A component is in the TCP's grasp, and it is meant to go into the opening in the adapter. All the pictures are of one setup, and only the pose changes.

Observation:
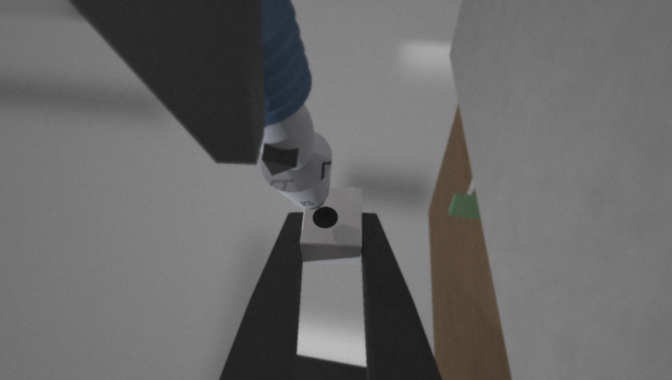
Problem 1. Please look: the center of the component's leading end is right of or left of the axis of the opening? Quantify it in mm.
left, 3.6 mm
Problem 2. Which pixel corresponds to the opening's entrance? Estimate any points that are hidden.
(325, 217)
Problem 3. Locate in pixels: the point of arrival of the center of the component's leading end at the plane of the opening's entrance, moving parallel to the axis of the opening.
(315, 216)

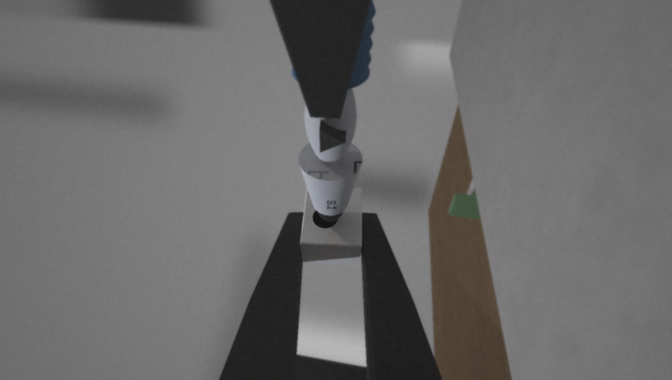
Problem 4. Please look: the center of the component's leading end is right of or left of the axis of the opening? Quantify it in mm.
right, 1.9 mm
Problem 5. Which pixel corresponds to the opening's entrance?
(325, 217)
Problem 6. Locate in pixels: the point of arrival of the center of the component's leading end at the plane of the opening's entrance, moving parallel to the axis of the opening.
(330, 217)

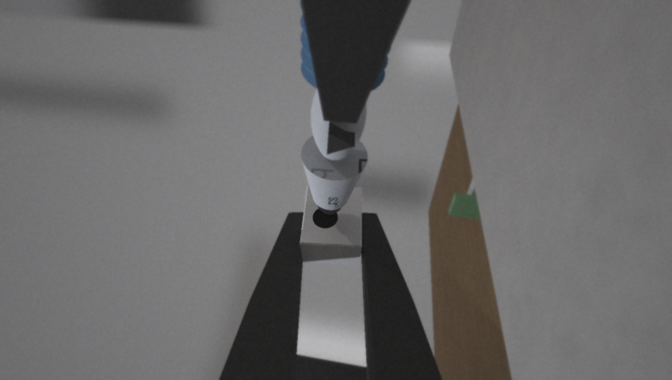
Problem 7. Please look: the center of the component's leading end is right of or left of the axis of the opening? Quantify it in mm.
right, 1.6 mm
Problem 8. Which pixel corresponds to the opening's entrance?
(325, 217)
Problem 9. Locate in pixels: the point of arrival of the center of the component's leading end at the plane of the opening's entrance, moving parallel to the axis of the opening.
(329, 214)
